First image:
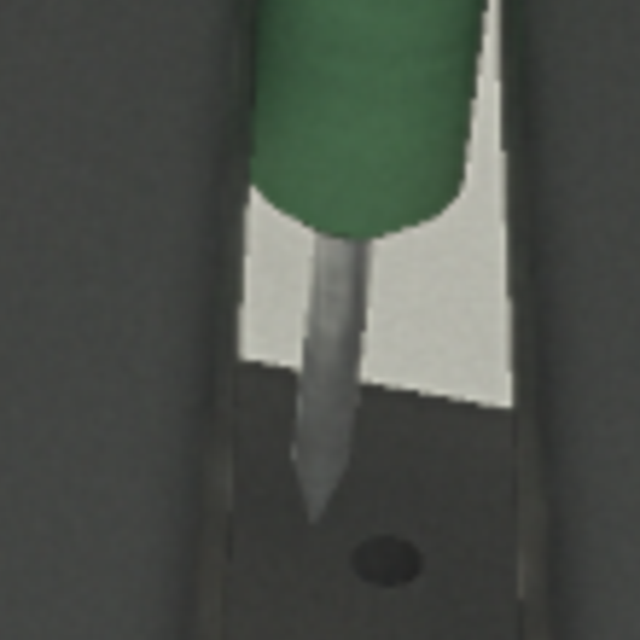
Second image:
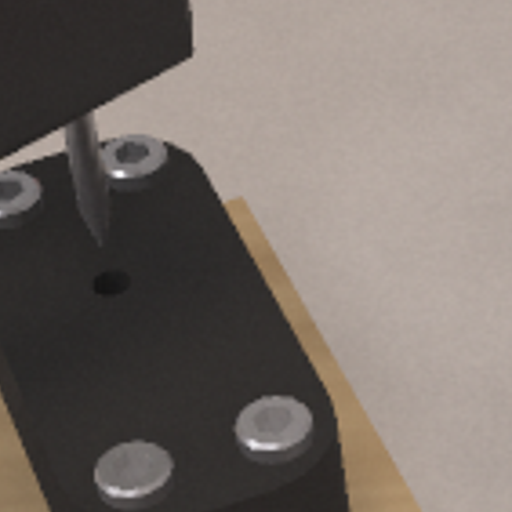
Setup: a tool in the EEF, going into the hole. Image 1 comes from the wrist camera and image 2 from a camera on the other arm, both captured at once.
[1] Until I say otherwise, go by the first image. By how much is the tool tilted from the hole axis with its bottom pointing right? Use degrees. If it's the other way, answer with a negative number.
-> -3
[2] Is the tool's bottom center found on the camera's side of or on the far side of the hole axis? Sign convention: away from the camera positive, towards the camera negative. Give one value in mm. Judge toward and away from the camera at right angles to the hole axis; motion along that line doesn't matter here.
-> 1.3
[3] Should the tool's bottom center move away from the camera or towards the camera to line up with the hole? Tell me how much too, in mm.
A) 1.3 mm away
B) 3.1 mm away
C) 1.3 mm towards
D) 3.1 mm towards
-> C
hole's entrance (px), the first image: [386, 560]
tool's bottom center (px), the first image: [313, 520]
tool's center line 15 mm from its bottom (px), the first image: [341, 272]
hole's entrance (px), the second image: [111, 282]
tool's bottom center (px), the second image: [102, 245]
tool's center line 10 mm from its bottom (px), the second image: [84, 154]
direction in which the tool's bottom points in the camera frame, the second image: [0.03, 0.64, 0.77]
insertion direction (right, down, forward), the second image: [0.06, 0.67, 0.74]
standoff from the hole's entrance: 1.1 mm
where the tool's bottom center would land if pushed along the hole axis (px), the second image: [105, 255]
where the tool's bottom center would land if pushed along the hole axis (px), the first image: [312, 538]
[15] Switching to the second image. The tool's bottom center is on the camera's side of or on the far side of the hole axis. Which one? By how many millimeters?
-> 3.7 mm to the far side
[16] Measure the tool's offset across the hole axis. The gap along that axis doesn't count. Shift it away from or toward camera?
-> Toward
